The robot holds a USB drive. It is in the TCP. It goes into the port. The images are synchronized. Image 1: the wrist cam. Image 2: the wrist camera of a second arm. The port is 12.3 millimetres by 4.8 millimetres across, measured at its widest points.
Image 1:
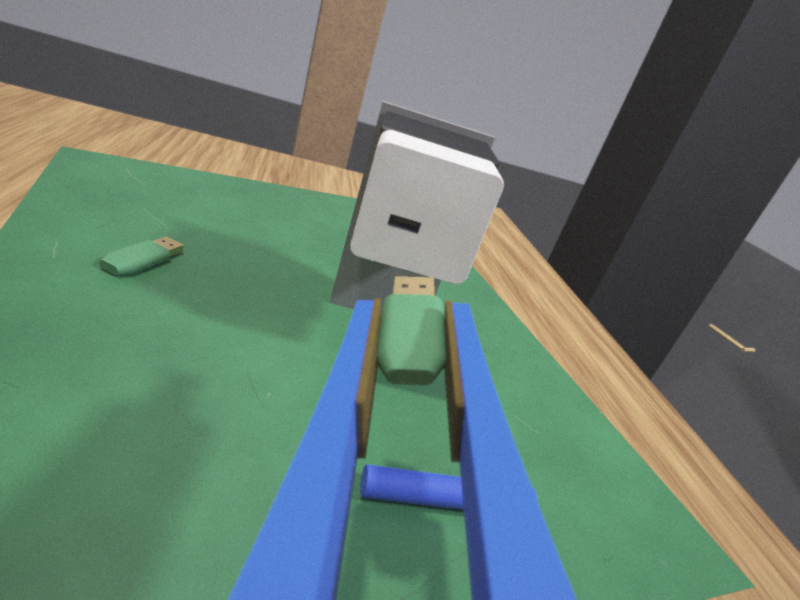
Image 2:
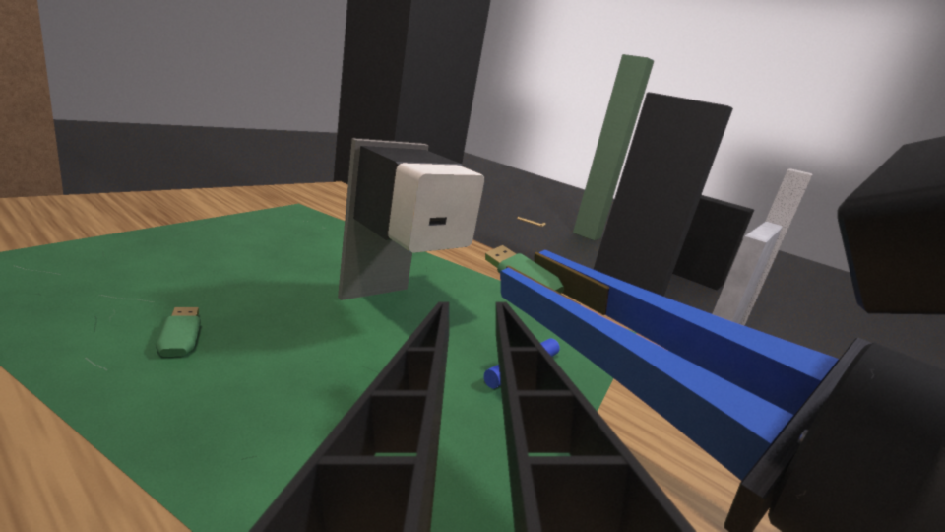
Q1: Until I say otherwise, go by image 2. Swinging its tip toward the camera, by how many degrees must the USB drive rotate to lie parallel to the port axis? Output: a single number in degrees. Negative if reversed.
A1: -2
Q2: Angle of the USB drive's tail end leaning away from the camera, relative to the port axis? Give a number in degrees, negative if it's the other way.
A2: 2
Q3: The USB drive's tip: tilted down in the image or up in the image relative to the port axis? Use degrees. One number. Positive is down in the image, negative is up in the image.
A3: -4
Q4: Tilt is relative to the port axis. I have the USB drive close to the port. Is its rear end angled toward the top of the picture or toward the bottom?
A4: Bottom
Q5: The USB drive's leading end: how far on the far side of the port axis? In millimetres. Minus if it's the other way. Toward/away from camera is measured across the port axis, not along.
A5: 5.2
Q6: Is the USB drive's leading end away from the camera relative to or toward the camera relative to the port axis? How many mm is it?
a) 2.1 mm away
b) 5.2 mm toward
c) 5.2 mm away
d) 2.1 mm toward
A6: c
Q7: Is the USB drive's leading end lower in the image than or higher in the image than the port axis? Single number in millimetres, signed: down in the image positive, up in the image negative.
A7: 0.1
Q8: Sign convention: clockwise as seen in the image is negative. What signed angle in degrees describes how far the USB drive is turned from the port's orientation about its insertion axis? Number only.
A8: 16
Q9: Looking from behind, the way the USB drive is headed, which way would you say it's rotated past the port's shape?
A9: Counterclockwise.
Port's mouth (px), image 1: (404, 224)
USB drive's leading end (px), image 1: (414, 282)
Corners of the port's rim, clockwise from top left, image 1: (390, 213), (421, 222), (417, 234), (386, 225)
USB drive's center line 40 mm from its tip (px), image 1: (410, 367)
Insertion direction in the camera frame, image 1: [0.03, -0.47, 0.88]
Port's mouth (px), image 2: (437, 221)
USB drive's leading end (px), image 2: (493, 252)
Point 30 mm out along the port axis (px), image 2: (471, 239)
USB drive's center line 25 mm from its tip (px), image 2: (527, 274)
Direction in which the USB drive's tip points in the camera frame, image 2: [-0.63, -0.46, 0.63]
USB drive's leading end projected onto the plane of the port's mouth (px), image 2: (443, 224)
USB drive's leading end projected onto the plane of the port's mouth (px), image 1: (414, 232)
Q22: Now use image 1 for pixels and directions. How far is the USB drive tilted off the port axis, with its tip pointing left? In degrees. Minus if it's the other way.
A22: -1
